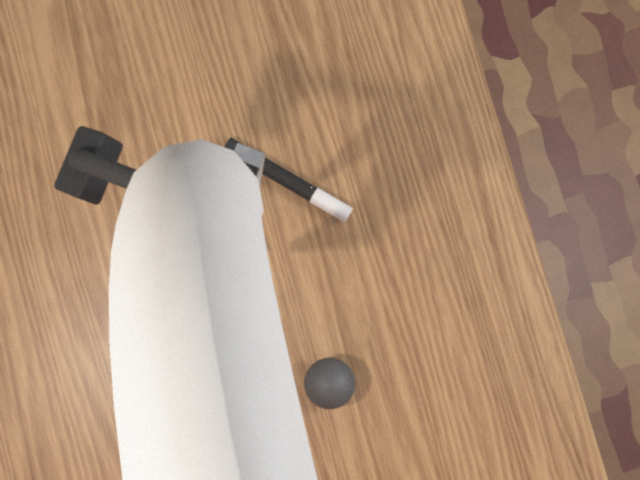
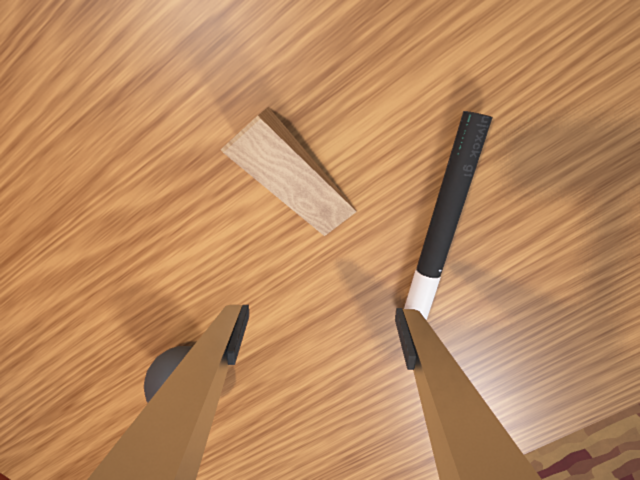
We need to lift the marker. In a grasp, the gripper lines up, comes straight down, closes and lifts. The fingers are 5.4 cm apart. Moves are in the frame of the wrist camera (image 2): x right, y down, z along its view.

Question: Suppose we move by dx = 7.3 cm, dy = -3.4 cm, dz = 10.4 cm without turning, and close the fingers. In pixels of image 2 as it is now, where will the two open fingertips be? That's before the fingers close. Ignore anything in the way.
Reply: (395, 227) and (482, 229)

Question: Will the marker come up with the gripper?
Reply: Yes.
